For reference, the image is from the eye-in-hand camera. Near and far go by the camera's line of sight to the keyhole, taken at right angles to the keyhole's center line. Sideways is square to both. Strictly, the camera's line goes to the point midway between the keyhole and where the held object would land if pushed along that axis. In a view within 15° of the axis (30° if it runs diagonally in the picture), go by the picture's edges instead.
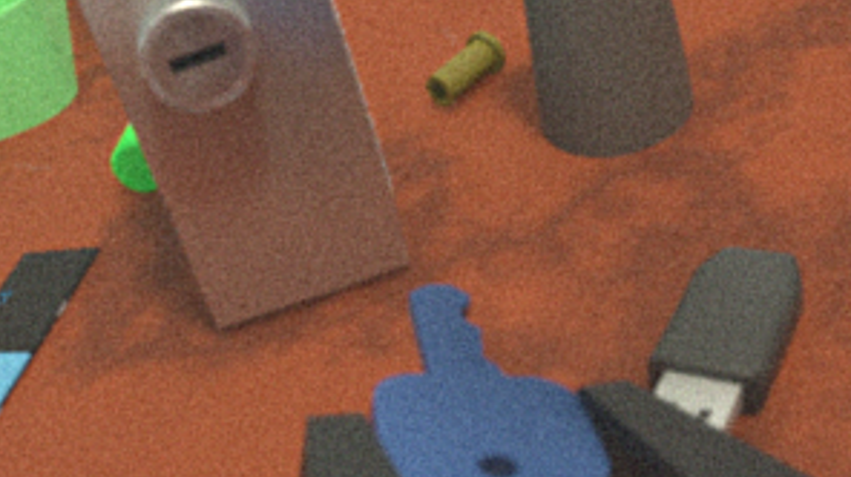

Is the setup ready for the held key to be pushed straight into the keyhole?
No. Tilt the held key's back end 5 degrees right and 13 degrees away from the camera, pivoting on its tip. Twist it 22 degrees counterclockwise, as seen from its back end. Shift the held key 2.15 cm left and 2.74 cm towards the camera. Then slide it straight in.
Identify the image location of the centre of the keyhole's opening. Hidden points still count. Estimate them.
x=197, y=58
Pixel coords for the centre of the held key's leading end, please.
x=438, y=291
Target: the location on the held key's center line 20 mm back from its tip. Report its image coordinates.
x=461, y=363
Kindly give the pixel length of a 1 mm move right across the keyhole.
6.4
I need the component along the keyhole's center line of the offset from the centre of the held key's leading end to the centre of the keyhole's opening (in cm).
3.89 cm
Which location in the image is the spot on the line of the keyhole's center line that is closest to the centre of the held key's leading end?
x=217, y=179
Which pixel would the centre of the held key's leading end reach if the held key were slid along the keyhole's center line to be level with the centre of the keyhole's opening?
x=375, y=156
